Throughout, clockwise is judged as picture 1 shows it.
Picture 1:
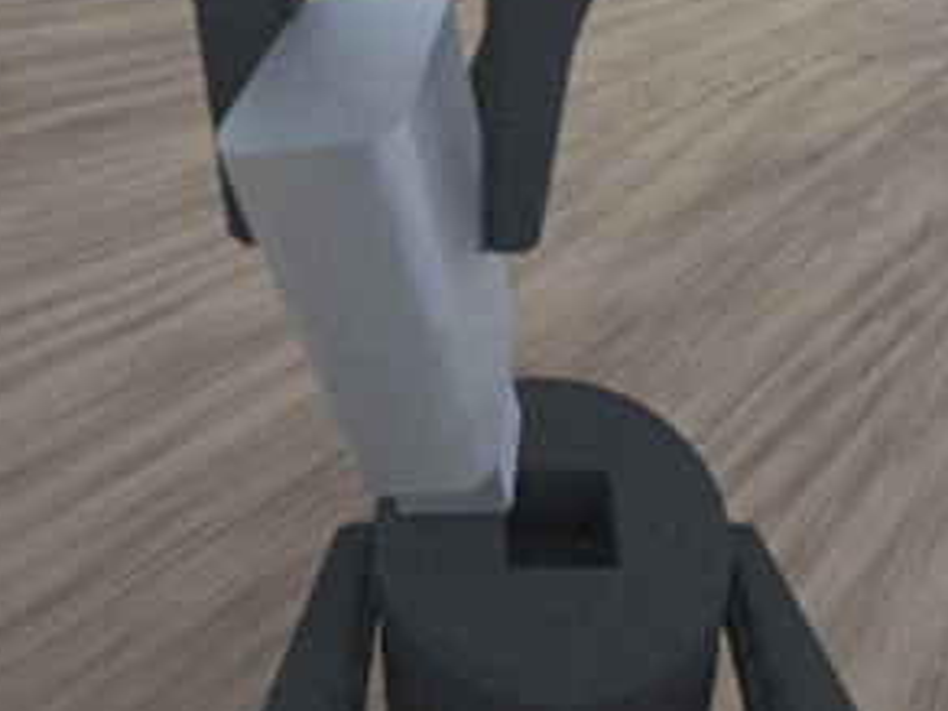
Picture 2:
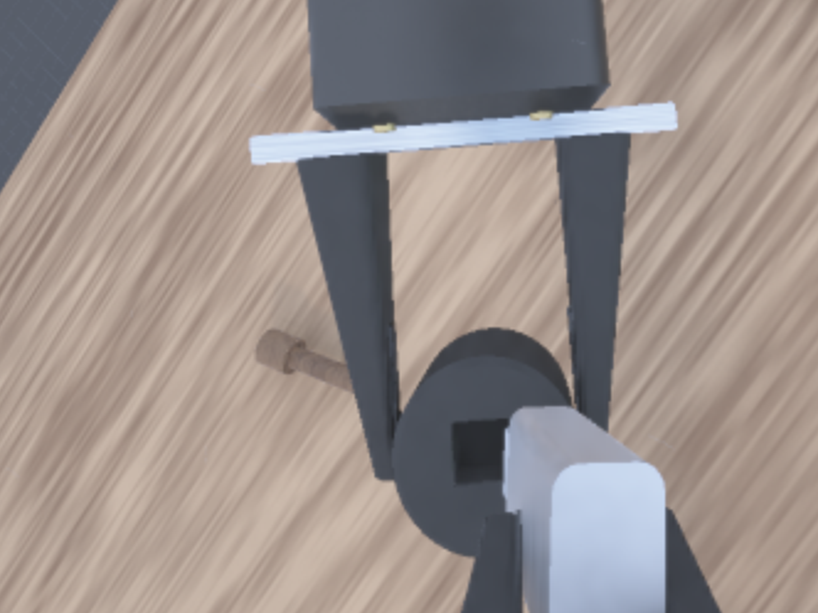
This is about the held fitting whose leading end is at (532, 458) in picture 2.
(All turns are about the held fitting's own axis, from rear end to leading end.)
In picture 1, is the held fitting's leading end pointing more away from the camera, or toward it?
Away
